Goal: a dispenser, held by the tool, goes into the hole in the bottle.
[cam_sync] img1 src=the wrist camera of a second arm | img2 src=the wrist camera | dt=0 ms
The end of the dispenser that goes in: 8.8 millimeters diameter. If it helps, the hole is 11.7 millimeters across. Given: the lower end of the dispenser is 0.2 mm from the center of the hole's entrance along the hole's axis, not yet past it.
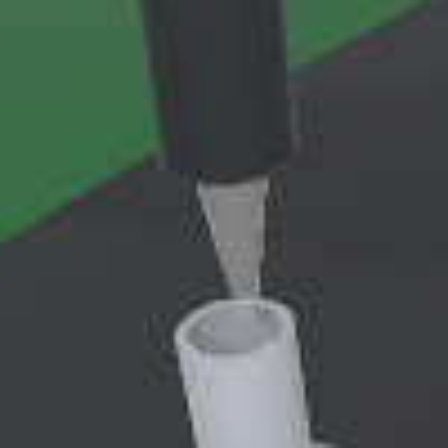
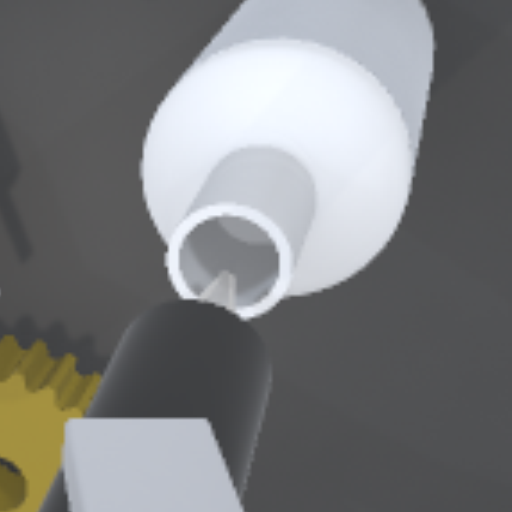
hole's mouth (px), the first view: (234, 329)
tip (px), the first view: (249, 325)
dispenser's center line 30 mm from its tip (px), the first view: (221, 89)
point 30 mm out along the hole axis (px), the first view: (196, 97)
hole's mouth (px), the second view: (228, 263)
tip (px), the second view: (226, 278)
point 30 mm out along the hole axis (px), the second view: (172, 378)
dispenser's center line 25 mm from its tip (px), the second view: (188, 381)
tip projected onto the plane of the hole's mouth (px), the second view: (226, 277)
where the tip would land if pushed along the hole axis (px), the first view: (249, 326)
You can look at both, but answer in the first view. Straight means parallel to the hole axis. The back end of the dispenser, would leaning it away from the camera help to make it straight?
No
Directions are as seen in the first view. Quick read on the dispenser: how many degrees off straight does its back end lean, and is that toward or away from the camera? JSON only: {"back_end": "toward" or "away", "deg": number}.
{"back_end": "away", "deg": 2}
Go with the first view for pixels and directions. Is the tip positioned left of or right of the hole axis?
right
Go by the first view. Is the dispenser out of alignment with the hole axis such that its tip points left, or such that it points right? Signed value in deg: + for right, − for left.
-2
